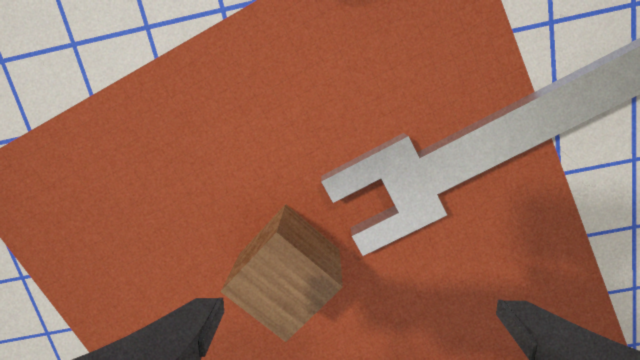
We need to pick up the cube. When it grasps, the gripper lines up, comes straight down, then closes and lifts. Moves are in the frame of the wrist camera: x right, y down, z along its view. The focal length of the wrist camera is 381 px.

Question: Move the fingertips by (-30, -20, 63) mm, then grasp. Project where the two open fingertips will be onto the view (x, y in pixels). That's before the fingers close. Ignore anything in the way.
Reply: (193, 213) and (364, 214)

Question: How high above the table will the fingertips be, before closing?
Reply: 17 mm

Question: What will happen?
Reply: It slips out as the fingers close.

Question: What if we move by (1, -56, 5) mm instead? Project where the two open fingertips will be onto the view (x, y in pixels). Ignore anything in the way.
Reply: (232, 110) and (492, 110)

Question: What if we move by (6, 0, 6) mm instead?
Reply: (249, 297) and (507, 299)

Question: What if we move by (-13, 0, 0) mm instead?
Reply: (178, 304) and (449, 306)

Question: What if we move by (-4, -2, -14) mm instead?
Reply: (195, 315) and (509, 317)

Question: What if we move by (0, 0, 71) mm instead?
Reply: (262, 254) and (425, 256)

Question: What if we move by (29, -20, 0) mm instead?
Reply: (326, 233) and (599, 235)
